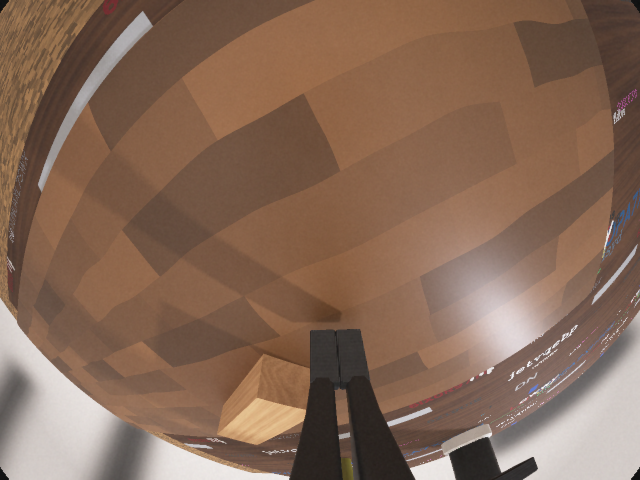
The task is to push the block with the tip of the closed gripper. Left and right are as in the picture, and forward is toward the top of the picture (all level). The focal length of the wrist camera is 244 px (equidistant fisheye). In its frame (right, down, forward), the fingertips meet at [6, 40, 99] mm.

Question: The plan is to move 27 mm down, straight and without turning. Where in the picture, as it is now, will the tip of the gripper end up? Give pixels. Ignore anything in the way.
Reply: [331, 293]

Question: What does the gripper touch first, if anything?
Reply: The table
